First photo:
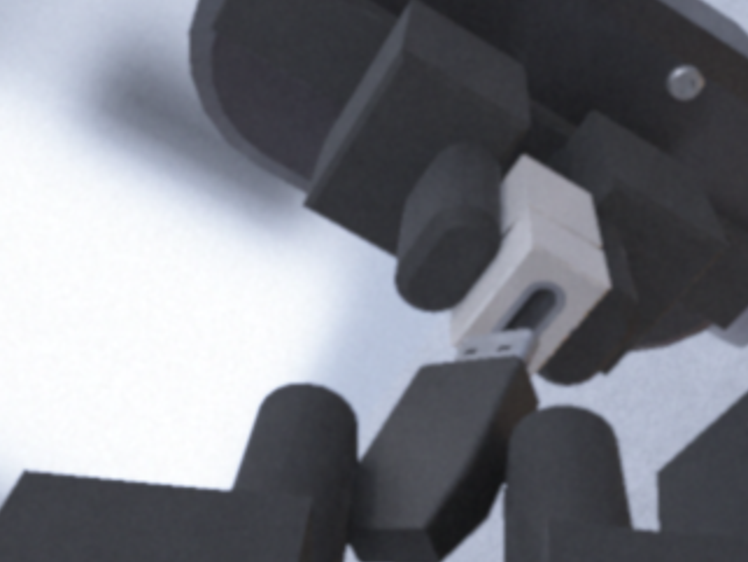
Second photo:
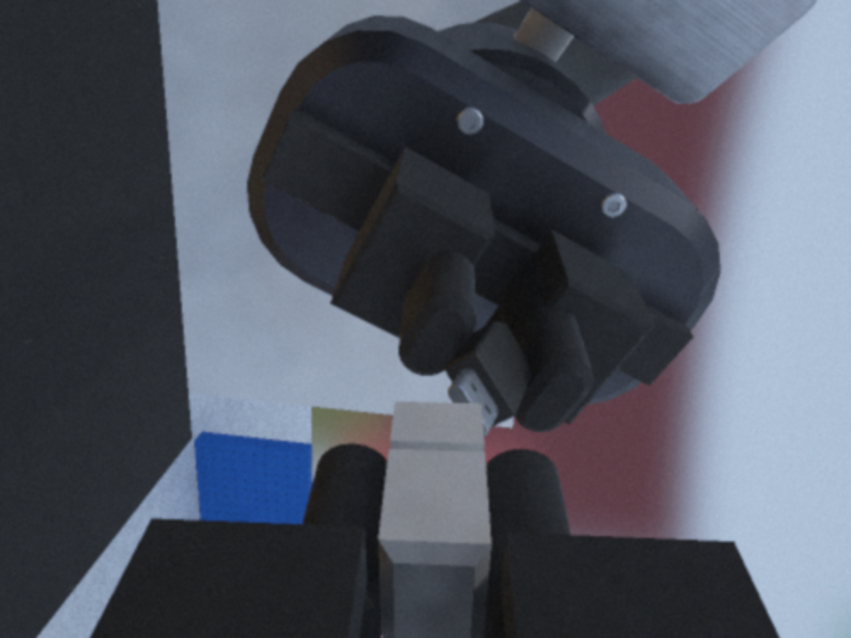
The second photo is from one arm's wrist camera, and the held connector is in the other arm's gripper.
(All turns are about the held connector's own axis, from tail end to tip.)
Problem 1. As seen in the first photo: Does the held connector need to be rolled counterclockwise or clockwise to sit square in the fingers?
Clockwise
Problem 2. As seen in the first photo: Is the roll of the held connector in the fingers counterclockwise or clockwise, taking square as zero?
Counterclockwise
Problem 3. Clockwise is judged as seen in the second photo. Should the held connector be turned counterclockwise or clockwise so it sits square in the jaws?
Counterclockwise
